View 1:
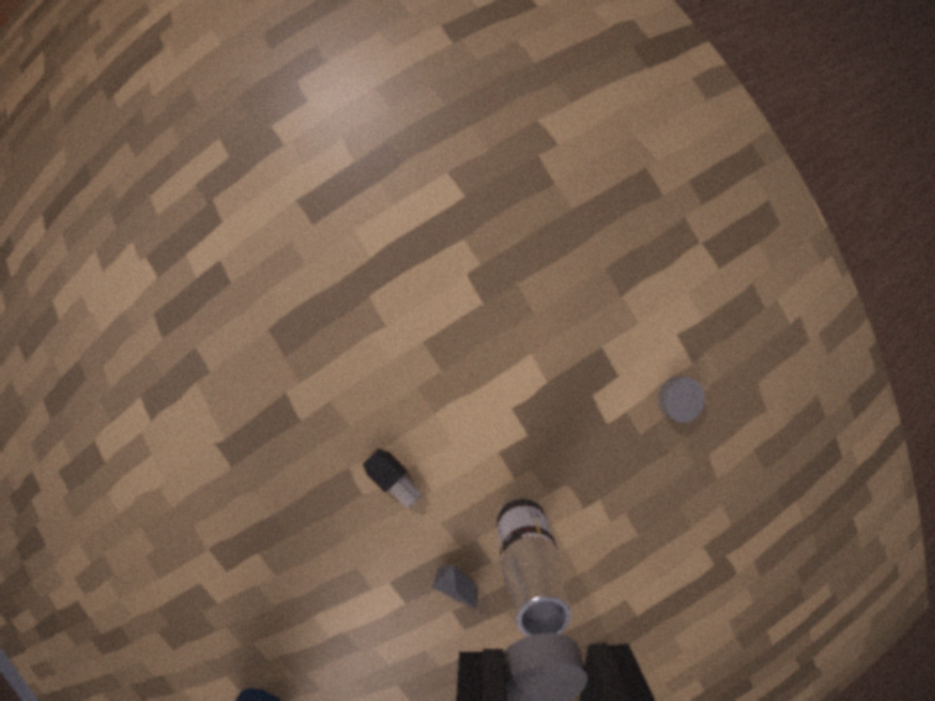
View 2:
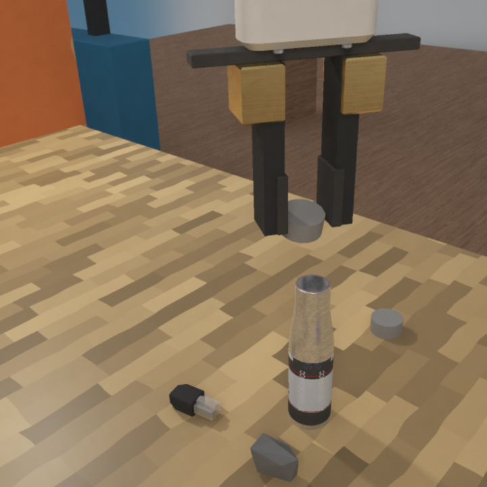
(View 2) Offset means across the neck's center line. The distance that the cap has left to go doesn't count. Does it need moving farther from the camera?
No.
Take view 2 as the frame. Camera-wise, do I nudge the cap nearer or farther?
nearer
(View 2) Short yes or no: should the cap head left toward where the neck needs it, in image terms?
No
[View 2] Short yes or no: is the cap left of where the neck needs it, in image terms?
Yes
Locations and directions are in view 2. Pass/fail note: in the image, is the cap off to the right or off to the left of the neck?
Off to the left
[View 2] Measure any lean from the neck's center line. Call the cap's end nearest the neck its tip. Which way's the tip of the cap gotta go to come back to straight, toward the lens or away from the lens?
Toward
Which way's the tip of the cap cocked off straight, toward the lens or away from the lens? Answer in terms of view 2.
Away
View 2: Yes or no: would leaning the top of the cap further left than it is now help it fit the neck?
yes
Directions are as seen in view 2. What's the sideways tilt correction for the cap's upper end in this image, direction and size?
Left, 7°
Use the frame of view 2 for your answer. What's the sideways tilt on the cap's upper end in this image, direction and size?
Right, 7°
